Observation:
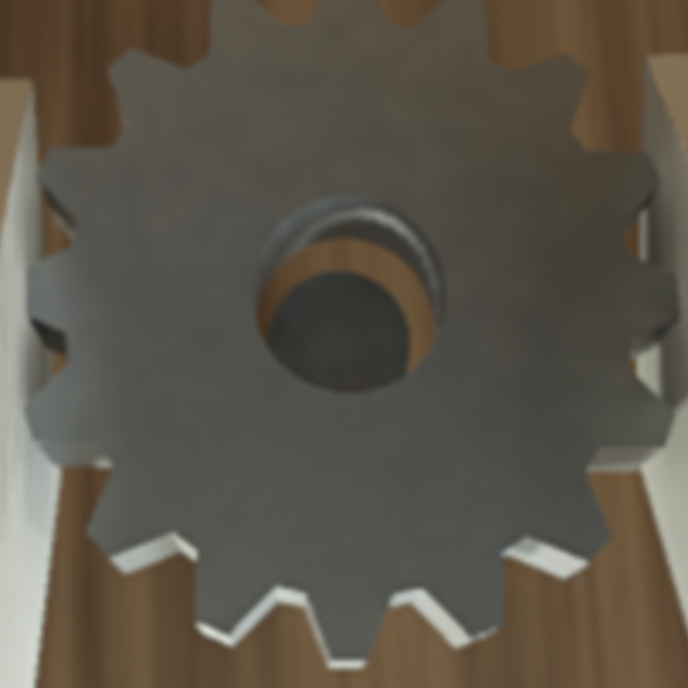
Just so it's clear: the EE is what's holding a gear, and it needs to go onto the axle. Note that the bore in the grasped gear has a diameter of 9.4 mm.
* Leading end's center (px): (344, 328)
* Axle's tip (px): (339, 343)
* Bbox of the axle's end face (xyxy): [267, 270, 410, 417]
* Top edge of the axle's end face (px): (338, 270)
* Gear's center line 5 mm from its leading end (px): (346, 311)
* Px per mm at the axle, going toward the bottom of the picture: 19.3
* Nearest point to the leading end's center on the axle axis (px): (339, 339)
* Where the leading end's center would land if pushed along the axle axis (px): (343, 332)
